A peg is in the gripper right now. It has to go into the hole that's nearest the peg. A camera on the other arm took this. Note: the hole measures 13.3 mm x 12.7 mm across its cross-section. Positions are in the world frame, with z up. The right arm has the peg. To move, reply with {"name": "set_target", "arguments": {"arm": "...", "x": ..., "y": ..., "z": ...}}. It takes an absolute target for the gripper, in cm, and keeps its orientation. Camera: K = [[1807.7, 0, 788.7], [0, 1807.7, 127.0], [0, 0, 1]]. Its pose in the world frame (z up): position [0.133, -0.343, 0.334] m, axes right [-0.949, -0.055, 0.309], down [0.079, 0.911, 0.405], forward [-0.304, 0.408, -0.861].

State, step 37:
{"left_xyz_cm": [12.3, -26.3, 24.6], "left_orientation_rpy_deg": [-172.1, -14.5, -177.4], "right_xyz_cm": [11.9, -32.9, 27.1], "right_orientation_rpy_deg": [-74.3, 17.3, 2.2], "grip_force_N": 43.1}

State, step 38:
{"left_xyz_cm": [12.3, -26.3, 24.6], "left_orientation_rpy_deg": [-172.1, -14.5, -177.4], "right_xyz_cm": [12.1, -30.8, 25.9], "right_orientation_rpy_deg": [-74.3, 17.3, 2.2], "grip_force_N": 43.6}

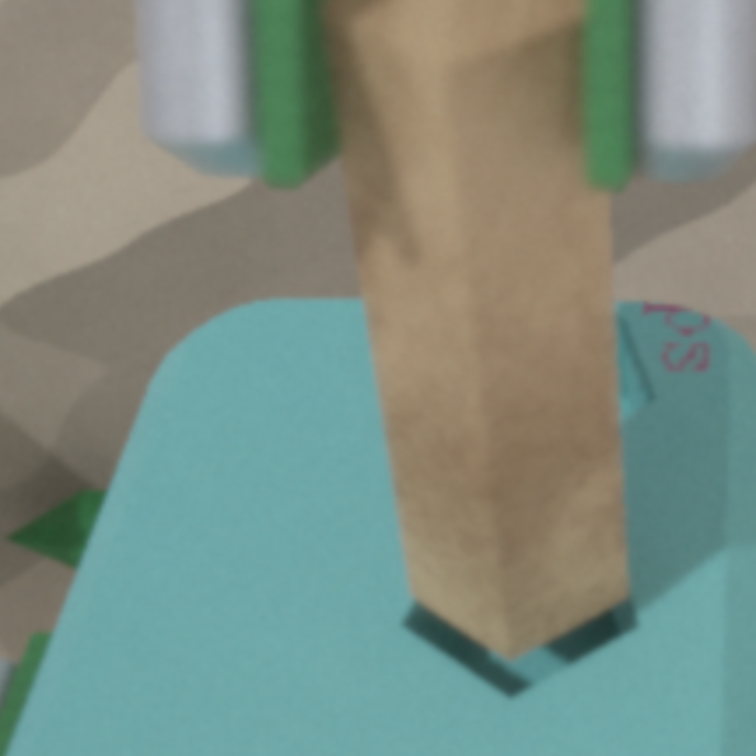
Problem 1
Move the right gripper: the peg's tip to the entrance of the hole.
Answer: {"name": "set_target", "arguments": {"arm": "right", "x": 12.1, "y": -30.6, "z": 25.9}}
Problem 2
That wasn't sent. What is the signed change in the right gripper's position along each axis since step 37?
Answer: [0.2, 2.1, -1.2]
